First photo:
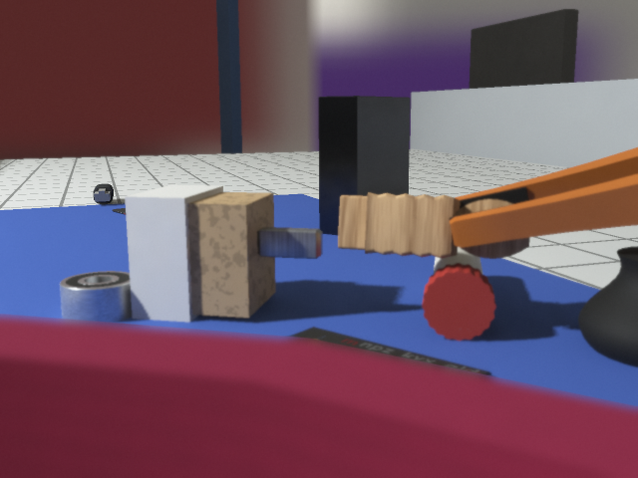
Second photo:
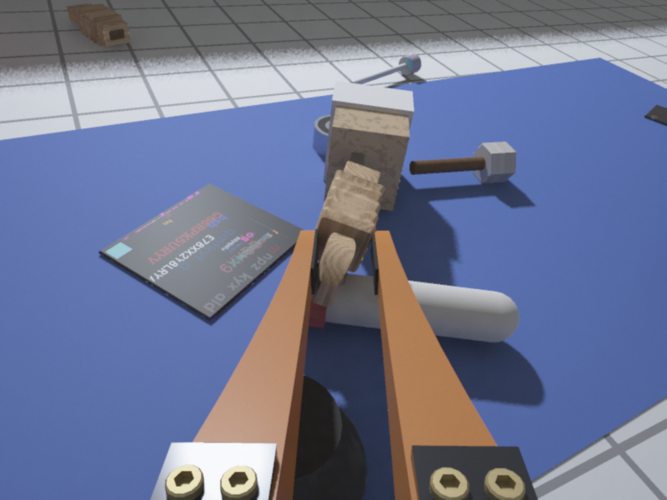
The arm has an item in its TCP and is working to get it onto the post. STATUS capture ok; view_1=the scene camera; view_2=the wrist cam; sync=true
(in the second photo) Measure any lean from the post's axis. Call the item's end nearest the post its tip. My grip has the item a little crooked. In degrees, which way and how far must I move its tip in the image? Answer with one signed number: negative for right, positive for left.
6°
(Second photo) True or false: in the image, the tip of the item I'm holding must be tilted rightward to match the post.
False
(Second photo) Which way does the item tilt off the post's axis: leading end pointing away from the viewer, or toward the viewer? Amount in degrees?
0 deg
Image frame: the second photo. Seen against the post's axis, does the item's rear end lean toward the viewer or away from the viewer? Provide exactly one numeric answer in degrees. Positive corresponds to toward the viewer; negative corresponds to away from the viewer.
0
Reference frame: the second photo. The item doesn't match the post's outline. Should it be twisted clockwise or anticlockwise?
anticlockwise
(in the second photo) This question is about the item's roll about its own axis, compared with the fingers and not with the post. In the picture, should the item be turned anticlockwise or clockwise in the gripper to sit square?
anticlockwise
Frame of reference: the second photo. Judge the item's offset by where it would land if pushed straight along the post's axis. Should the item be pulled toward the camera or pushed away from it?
pushed
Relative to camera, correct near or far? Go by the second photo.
Far
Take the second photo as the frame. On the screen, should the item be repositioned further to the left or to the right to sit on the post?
It should be repositioned further to the left.
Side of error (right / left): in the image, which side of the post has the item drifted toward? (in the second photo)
Right
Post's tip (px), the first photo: (321, 243)
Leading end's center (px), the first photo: (344, 222)
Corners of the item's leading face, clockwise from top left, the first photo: (339, 194), (351, 197), (348, 247), (337, 248)
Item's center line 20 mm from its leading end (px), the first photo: (399, 224)
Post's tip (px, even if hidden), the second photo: (353, 189)
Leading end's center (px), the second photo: (357, 184)
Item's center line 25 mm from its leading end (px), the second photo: (346, 221)
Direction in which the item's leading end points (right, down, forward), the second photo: [0.19, -0.63, 0.75]
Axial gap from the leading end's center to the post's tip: 8.2 mm
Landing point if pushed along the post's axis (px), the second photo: (358, 174)
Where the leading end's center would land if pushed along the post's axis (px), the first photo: (321, 221)
